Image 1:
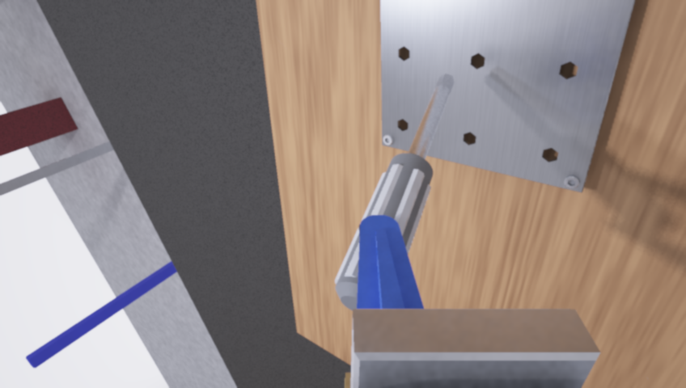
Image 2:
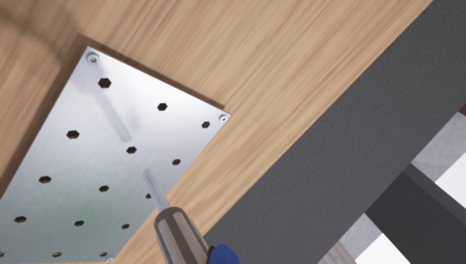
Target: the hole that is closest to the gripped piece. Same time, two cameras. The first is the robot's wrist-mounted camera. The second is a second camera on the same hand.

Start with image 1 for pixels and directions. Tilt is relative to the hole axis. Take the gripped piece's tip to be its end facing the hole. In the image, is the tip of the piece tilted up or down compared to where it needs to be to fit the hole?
up
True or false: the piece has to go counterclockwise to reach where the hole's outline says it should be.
False.
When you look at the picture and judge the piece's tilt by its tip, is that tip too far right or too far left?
The tip is too far left.
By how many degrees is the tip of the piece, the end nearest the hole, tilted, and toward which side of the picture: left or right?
12° to the left
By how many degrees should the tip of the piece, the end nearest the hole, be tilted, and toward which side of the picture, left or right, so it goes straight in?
12° to the right
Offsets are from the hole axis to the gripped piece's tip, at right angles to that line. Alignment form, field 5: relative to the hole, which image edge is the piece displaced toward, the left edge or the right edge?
Left edge
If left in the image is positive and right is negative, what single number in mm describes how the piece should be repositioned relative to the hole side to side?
-4.5 mm
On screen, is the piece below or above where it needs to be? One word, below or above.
below
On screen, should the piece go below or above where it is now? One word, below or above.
above
